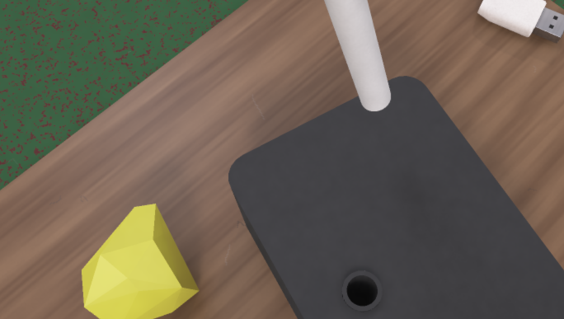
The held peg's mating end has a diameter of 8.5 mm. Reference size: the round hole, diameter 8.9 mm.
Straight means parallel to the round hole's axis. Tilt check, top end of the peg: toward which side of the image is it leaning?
Left

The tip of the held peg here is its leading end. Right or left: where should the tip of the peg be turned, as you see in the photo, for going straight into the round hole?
left

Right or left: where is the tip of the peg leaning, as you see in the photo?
right

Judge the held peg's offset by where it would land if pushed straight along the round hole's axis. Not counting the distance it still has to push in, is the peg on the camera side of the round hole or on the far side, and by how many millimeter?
On the far side, 48.2 mm.
